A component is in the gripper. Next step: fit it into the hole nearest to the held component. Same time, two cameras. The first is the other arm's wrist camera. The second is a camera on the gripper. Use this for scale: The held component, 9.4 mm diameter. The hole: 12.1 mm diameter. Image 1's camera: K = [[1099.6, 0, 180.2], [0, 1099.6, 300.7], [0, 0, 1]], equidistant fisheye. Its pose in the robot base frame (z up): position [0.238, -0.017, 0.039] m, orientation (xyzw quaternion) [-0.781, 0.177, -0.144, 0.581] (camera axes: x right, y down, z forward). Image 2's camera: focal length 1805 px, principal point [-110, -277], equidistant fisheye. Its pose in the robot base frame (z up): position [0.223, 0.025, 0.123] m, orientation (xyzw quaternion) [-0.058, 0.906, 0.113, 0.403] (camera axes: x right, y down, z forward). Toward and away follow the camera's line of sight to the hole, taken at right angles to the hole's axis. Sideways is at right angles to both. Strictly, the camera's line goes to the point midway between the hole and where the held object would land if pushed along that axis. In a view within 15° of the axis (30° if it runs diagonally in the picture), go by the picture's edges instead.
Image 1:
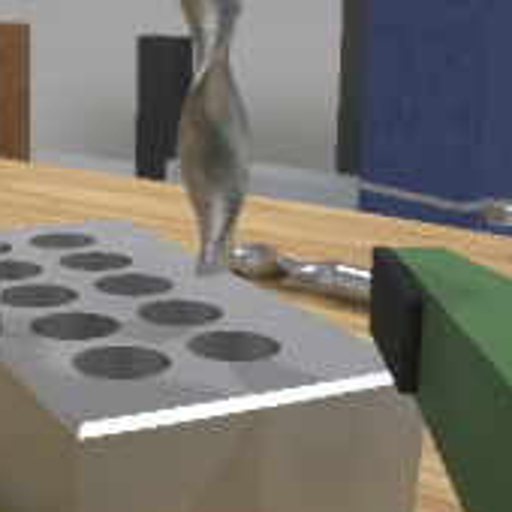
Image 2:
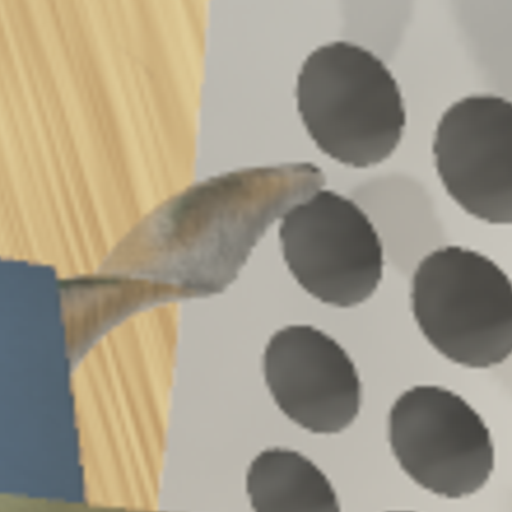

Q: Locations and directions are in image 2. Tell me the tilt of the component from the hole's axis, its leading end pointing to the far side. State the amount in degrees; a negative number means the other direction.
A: 1
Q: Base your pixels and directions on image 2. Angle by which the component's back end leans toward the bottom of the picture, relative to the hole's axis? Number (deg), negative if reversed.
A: 3
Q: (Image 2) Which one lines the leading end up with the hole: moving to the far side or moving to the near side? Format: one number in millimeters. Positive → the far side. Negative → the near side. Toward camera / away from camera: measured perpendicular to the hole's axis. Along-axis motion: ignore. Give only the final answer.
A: -3.6
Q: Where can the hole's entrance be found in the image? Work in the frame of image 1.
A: [233, 345]
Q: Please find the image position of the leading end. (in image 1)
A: [216, 267]
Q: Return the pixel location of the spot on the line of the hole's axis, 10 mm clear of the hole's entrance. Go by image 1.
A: [236, 269]
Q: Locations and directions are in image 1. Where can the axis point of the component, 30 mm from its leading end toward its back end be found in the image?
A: [211, 31]
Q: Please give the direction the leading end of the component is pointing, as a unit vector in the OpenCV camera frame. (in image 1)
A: [0.03, 0.96, 0.29]
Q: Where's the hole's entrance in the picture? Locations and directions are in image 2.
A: [349, 105]
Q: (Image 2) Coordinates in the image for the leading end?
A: [285, 186]
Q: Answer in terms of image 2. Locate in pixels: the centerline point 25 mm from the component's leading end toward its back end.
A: [108, 300]
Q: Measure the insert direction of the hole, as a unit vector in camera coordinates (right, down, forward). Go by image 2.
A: [0.74, -0.16, 0.65]
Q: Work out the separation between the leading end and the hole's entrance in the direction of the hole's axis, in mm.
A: 8.9 mm
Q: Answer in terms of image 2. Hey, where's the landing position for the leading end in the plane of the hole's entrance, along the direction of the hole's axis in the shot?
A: [342, 153]
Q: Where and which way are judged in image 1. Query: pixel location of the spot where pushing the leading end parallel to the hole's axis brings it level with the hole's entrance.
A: [214, 334]
